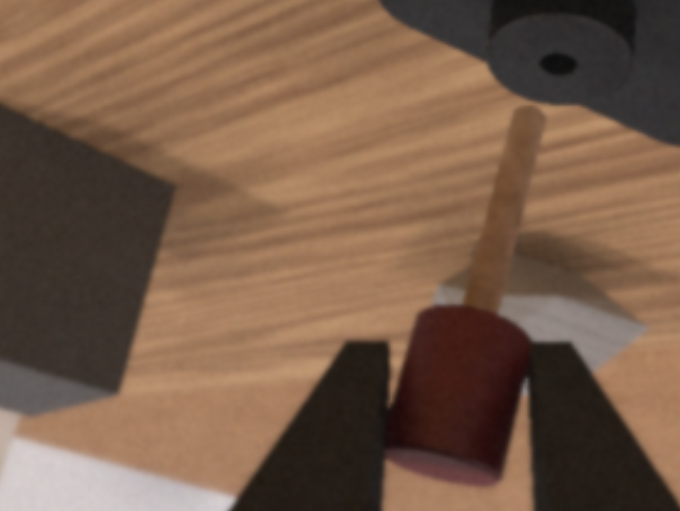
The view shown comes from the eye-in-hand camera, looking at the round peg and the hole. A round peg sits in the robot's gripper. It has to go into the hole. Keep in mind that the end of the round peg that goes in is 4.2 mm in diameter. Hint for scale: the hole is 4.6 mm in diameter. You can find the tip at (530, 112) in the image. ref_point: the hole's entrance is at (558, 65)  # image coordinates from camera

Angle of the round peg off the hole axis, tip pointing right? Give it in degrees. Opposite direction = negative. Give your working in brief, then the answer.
Tip at (530, 112)
30 mm back along its center line: (473, 334)
If it were straight, that would be at (504, 341)
The difference has a component of 31.4 px left
At about 9.04 px/mm, that's 31.4 / 9.04 = 3.5 mm
Its rear end leans asin(3.5 / 30) = 7° that way, so its tip points right
Answer: 7
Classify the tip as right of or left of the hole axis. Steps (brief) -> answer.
Tip at (530, 112), hole at (558, 65)
Gap along the axis ≈ 7.4 mm
Pushed straight in, it lands at (536, 62)
Its miss has a component of 22.2 px left
Scale that way ≈ 7.95 px/mm
Offset = 22.2 / 7.95 = 2.8 mm
Answer: Left
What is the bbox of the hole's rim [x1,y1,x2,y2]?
[540, 53, 576, 76]
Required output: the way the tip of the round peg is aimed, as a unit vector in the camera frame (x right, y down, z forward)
[0.24, -0.89, 0.38]
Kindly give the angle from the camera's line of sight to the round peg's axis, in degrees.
55 degrees
